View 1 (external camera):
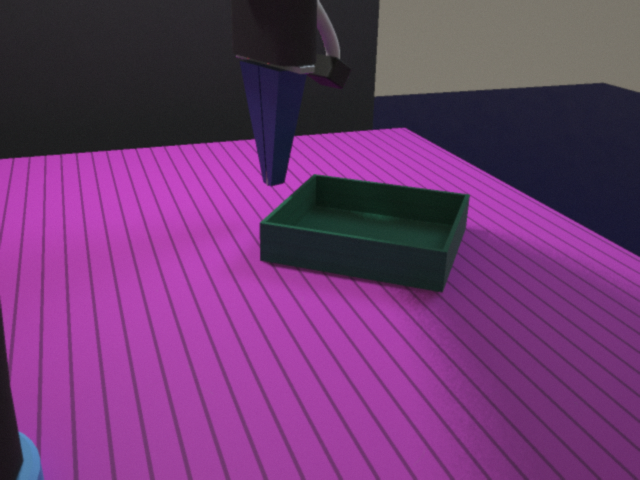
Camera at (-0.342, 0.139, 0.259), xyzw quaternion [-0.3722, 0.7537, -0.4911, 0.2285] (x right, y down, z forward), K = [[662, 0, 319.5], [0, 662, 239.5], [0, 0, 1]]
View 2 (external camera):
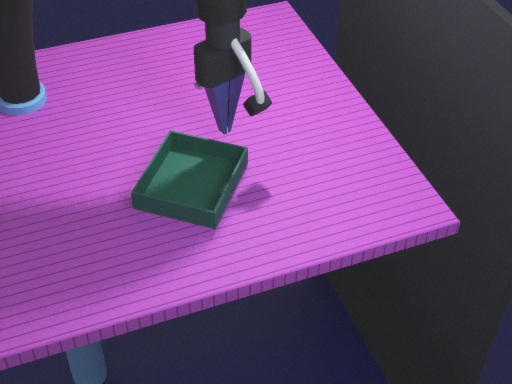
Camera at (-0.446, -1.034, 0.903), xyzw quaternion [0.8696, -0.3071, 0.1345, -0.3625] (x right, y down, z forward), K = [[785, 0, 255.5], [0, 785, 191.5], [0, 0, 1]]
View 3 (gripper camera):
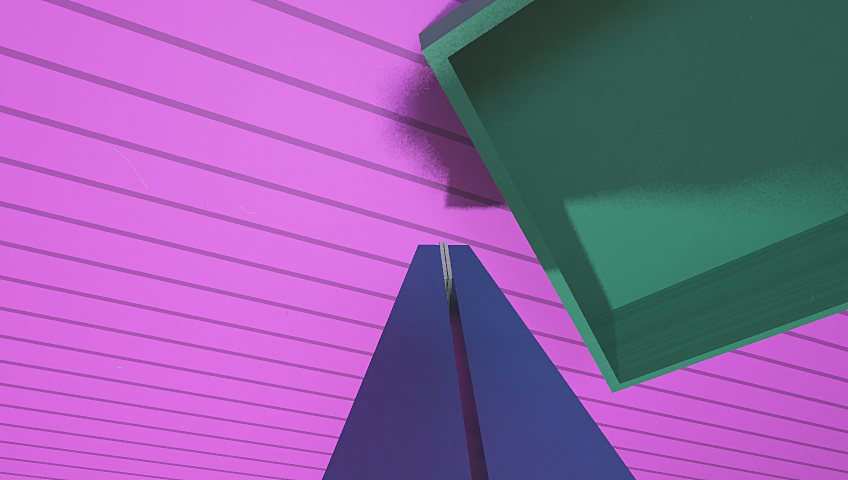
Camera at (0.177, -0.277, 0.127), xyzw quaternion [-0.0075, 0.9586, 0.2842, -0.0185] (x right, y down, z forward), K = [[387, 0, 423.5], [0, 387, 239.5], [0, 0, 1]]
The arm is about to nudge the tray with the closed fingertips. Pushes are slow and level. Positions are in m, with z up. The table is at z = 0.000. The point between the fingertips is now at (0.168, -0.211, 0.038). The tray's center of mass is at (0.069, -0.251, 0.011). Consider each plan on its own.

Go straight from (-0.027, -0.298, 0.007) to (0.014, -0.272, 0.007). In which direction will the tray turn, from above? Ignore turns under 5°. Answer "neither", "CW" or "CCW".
neither

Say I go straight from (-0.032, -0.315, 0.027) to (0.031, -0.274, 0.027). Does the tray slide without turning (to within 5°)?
Yes

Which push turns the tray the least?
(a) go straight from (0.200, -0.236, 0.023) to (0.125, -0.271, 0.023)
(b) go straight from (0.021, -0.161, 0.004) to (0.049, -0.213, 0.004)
(b)

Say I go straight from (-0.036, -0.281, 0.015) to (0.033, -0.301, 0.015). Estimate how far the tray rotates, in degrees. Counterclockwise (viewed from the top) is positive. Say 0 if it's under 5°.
18

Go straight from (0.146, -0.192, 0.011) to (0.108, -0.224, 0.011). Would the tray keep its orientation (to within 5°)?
Yes

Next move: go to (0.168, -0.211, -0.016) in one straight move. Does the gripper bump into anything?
Yes

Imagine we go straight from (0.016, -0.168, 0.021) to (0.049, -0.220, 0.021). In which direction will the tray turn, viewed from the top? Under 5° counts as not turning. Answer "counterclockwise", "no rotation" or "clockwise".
no rotation

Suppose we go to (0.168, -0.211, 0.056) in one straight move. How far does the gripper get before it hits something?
All the way

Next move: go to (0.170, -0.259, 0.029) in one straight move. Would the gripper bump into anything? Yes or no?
Yes

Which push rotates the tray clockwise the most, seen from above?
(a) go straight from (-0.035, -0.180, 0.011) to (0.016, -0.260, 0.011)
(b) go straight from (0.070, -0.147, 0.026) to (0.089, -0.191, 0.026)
(b)

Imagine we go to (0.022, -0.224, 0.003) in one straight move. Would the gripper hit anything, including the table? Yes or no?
Yes

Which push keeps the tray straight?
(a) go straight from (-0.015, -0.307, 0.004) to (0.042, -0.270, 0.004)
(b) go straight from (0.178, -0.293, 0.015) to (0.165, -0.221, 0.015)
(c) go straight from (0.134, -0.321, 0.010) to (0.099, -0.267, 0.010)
(a)

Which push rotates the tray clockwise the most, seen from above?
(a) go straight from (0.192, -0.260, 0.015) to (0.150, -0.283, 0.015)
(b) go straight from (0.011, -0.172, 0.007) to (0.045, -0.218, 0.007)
(a)
